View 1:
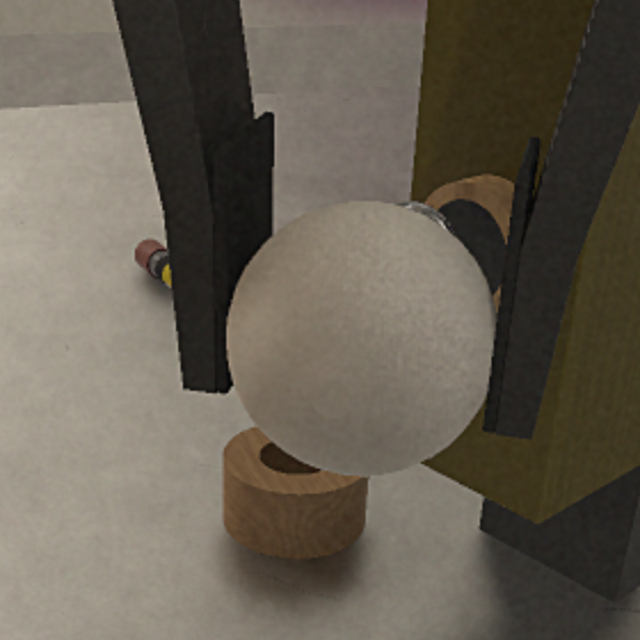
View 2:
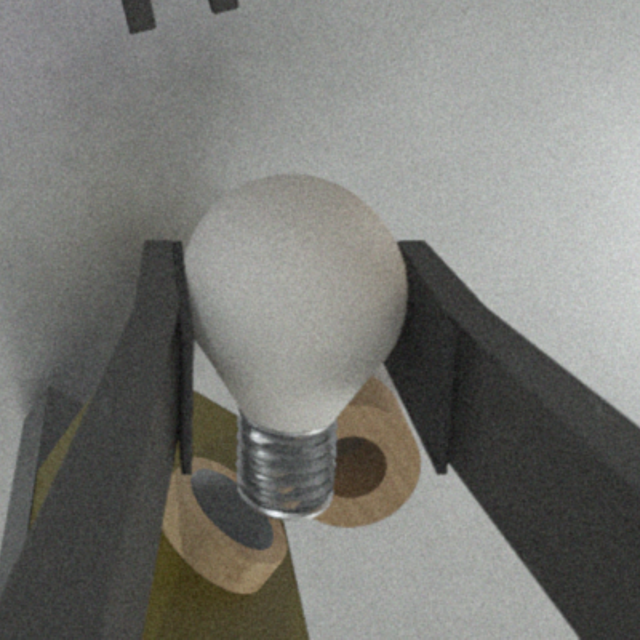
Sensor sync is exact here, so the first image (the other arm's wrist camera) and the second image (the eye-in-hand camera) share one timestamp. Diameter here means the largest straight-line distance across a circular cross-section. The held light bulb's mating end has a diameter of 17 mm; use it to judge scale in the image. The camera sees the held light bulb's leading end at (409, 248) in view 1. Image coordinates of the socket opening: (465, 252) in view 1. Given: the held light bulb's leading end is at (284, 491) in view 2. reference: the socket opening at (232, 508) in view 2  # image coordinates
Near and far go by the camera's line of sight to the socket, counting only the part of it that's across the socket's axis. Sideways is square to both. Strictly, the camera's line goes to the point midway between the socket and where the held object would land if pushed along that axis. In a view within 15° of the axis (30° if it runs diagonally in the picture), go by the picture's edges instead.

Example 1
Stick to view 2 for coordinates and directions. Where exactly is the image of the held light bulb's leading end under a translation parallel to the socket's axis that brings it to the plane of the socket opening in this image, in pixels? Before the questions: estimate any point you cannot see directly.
(257, 525)
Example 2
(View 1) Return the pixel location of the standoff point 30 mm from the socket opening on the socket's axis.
(336, 292)
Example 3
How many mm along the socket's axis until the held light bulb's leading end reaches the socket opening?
8 mm
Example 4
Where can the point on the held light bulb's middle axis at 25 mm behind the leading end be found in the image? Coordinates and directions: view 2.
(289, 360)
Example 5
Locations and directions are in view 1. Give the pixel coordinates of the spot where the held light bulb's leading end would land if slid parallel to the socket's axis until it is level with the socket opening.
(441, 239)
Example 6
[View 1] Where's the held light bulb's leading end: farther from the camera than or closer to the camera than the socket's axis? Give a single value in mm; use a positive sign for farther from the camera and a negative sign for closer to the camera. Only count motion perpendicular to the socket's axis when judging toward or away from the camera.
+4
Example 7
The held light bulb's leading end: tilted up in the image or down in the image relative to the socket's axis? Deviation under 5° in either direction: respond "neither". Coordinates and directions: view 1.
Up
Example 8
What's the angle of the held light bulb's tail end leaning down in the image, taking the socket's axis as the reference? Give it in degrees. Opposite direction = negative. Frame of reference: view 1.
+15
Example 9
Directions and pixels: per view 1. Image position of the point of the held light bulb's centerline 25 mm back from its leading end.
(380, 304)
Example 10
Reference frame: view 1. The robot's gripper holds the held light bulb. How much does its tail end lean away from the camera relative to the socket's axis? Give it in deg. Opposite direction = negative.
-29
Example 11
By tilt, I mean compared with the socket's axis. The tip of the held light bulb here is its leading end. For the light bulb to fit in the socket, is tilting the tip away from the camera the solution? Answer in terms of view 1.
No
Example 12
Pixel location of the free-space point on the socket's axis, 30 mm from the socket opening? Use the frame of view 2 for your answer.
(332, 378)
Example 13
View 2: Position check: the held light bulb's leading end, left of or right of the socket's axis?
Right
